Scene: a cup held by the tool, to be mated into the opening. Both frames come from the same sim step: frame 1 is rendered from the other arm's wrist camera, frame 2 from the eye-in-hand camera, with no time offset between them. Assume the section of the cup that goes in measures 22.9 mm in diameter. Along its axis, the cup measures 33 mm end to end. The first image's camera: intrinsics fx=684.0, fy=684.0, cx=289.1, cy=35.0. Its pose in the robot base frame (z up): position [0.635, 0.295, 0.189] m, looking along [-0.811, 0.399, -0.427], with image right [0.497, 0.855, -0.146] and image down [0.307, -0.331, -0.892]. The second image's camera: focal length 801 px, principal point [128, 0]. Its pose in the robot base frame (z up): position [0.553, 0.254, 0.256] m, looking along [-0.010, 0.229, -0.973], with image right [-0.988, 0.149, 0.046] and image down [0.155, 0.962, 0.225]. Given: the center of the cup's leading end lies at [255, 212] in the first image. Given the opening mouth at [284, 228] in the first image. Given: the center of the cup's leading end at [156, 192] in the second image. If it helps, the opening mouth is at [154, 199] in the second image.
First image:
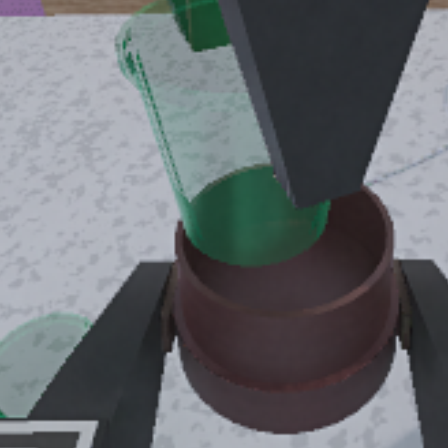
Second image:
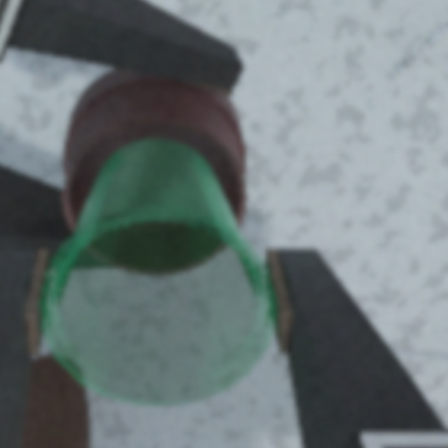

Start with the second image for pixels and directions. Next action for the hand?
Move the cup 4.8 mm away from the viewer. Then slide it straight in.
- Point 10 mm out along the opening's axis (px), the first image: [283, 180]
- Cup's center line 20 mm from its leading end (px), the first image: [250, 107]
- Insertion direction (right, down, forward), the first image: [0.02, 0.89, 0.45]
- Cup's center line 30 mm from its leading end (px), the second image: [157, 302]
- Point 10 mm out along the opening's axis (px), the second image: [155, 230]
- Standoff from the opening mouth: 4.9 mm
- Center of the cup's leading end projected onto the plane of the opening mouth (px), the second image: [156, 178]
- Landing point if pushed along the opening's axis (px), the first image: [256, 235]
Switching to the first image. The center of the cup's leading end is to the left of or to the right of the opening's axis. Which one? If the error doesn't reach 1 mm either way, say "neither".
Left
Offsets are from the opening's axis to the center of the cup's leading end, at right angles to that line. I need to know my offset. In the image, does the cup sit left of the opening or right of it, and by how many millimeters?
Left of it, 4.6 mm
